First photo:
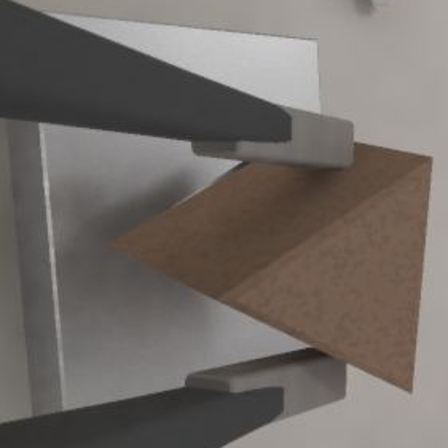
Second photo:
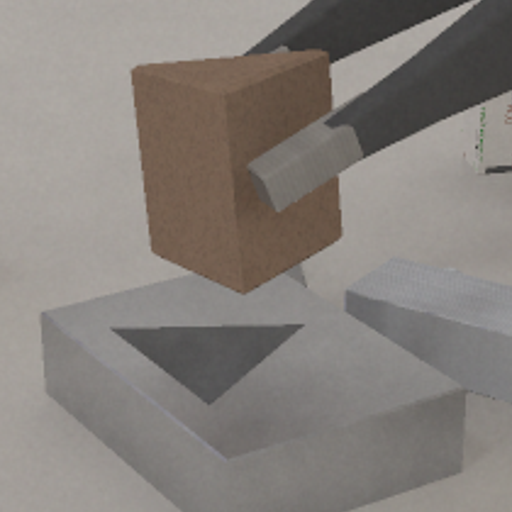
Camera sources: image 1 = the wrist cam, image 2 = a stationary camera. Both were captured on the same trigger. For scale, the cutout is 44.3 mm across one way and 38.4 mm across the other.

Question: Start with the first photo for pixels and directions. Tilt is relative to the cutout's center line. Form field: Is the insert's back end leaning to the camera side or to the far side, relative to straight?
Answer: The back end leans 2° to the far side.
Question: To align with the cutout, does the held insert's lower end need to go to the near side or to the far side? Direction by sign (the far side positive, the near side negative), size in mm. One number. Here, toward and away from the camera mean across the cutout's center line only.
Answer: 10
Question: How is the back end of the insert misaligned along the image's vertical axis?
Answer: Tilted down
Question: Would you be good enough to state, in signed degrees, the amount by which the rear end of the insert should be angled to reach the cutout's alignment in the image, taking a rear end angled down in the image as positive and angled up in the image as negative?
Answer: -9°
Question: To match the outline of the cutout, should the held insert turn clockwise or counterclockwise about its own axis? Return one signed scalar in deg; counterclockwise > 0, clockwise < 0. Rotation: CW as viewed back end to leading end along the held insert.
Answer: 2
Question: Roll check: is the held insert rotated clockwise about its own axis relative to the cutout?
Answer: Yes
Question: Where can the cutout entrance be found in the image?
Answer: [241, 231]
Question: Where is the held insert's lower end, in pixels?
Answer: [239, 236]
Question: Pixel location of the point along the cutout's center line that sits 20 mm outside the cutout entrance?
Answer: [288, 234]
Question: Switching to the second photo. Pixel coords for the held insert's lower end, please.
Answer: [246, 264]
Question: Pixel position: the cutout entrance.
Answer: [208, 351]
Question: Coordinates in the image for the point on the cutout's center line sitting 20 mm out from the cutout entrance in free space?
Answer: [206, 267]
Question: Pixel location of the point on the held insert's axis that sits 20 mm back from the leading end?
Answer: [237, 174]
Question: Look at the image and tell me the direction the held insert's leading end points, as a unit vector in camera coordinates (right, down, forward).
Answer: [0.08, 0.93, 0.37]
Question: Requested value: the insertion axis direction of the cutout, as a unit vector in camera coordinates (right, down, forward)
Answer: [0.00, 0.87, 0.49]
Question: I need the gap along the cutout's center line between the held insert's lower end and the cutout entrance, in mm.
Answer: 19 mm
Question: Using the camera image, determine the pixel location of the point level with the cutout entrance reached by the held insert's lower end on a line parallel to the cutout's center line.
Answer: [246, 341]
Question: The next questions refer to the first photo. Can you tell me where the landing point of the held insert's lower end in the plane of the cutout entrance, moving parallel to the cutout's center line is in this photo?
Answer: [197, 233]
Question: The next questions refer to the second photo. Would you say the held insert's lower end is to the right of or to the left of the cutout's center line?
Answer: Right
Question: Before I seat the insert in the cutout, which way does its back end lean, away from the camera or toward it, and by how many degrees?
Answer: Away from the camera, by 7 degrees.
